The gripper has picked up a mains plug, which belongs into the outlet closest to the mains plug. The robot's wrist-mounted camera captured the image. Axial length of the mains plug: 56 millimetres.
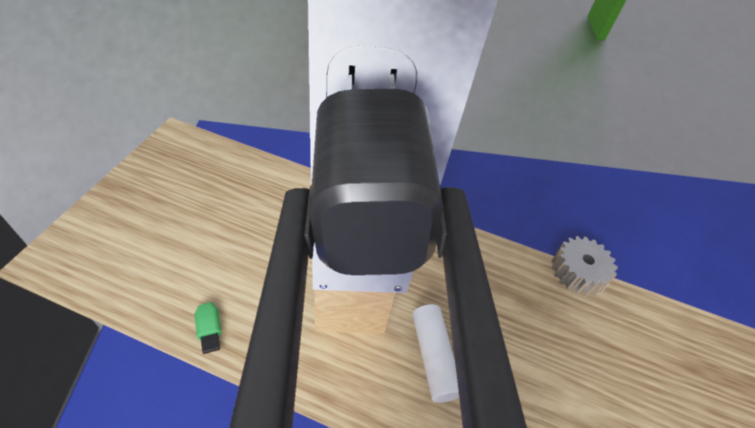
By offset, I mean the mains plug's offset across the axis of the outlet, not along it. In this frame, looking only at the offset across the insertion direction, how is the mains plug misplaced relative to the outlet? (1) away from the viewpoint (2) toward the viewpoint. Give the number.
1
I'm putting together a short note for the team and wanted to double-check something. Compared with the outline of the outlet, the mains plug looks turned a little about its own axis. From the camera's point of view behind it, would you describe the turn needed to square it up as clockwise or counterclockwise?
Clockwise
